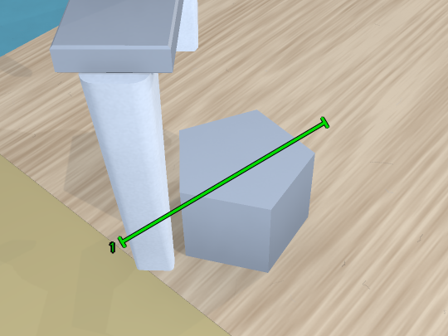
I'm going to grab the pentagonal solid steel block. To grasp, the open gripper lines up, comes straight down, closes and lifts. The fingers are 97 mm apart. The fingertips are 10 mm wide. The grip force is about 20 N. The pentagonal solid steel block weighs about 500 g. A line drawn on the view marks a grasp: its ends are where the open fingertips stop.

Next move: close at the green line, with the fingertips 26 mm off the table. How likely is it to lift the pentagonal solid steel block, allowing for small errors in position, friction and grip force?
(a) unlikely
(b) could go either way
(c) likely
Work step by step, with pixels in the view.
Open fingertips: (122, 242) and (324, 122)
Way in: clear.
The fingers overlap it by 10 mm from their tips.
Width at the pads: 49 mm
Once gripped, the pads press on it head-on.
Weight: about 500 g
Center of mass: (240, 190), 3 mm horizontally from the middle of where it's gripped
The pads can hold that.
Answer: c
